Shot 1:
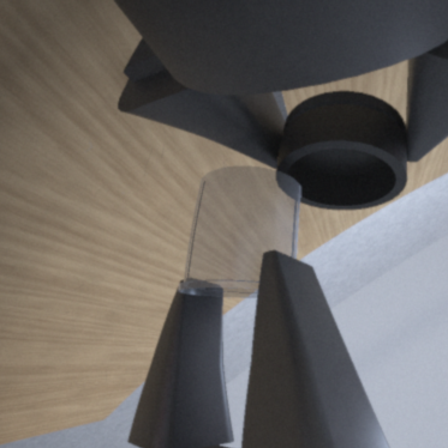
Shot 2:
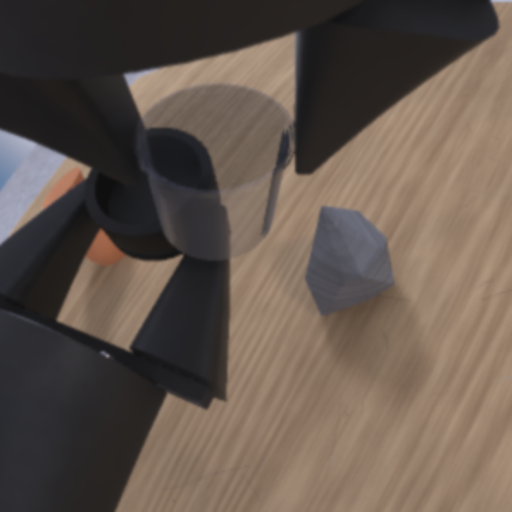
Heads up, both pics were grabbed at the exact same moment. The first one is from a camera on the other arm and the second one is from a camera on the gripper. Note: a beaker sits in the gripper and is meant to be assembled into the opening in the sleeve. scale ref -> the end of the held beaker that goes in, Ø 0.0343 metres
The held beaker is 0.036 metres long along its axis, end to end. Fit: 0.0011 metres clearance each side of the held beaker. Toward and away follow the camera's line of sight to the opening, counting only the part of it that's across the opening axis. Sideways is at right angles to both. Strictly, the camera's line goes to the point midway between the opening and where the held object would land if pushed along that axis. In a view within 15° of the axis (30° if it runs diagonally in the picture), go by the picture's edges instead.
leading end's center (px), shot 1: (250, 187)
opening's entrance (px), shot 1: (341, 180)
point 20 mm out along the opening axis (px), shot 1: (338, 233)
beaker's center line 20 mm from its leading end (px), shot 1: (243, 244)
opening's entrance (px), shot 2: (146, 177)
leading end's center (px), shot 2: (216, 213)
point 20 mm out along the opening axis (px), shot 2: (129, 144)
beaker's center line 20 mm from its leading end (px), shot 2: (215, 172)
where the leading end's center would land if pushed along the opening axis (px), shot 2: (218, 217)
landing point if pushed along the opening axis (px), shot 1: (252, 179)
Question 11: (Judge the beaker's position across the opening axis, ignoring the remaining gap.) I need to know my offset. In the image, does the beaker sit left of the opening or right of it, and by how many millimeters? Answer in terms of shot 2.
Right of it, 16.3 mm
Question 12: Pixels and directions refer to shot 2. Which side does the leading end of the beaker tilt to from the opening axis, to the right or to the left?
left
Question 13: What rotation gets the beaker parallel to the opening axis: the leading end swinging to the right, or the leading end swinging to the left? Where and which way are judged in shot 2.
right
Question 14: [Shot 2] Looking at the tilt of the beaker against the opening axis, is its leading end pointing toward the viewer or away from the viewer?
toward
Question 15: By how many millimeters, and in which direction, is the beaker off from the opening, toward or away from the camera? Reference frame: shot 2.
25.4 mm toward the camera
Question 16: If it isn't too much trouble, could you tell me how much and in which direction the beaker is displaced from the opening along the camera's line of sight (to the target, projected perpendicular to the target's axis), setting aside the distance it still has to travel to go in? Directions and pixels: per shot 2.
25.4 mm toward the camera
